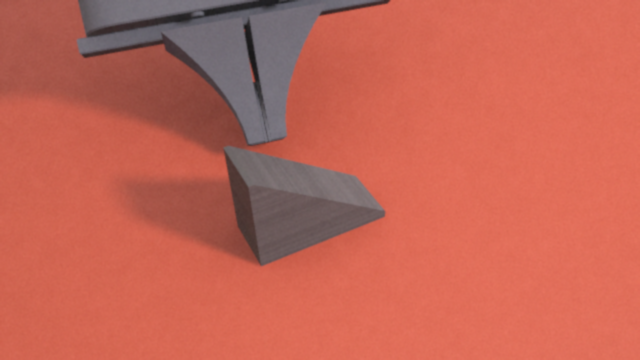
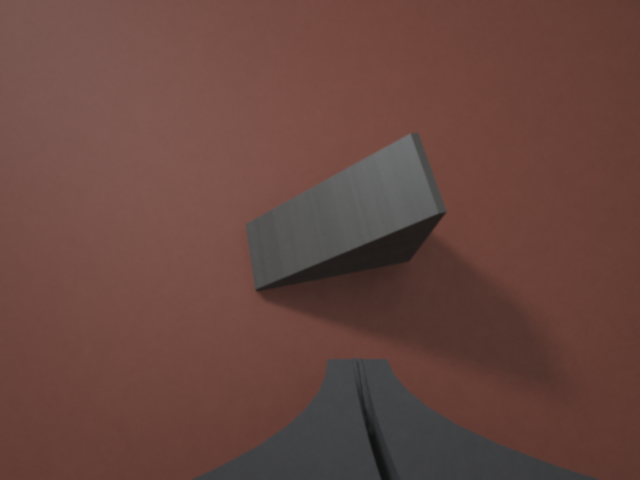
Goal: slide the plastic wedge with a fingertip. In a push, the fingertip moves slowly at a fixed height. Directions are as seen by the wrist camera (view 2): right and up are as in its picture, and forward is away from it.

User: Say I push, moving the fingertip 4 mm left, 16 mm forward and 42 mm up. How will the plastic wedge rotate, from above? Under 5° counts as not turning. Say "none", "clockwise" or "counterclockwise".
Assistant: clockwise

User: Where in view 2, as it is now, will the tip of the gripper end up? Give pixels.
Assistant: [338, 218]

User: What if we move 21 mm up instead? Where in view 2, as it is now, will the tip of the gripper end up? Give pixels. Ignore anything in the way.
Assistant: [356, 293]
